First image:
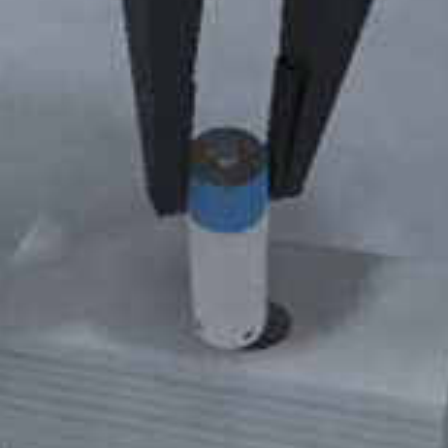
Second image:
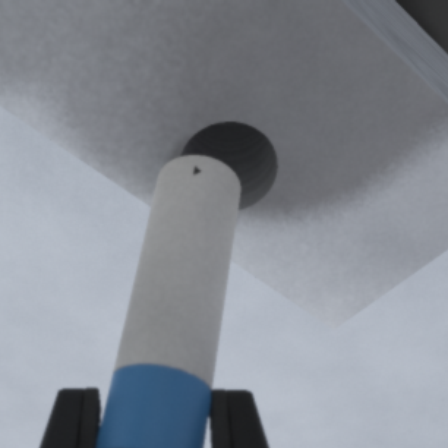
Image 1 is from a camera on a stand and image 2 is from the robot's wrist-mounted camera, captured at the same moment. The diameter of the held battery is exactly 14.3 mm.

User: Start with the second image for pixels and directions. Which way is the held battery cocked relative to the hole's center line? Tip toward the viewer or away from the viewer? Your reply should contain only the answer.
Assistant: toward
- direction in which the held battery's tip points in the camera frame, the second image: [0.17, -0.88, 0.45]
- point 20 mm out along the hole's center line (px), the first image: (247,245)
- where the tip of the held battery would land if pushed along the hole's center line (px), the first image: (230,332)
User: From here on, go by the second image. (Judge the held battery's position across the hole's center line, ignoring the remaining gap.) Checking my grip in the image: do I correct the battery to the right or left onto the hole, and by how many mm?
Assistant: Right, 4.7 mm
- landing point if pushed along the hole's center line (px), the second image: (199,174)
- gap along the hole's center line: 3.6 mm
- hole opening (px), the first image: (250,323)
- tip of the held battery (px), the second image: (198,185)
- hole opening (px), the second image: (227,169)
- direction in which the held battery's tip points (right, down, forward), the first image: [0.02, 0.55, 0.84]
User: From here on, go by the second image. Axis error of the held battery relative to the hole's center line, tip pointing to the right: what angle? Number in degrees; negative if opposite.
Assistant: 5
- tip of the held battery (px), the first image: (230,319)
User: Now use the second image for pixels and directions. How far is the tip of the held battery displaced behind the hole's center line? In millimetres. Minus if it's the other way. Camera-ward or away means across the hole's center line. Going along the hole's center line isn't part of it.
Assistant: 1.2
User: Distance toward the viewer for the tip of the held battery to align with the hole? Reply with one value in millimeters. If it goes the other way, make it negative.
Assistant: 1.2
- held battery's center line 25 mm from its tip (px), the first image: (228,245)
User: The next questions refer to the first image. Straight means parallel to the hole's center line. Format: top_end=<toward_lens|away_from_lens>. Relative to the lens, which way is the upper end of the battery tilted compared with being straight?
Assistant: top_end=toward_lens
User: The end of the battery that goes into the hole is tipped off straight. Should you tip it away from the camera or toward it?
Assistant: toward
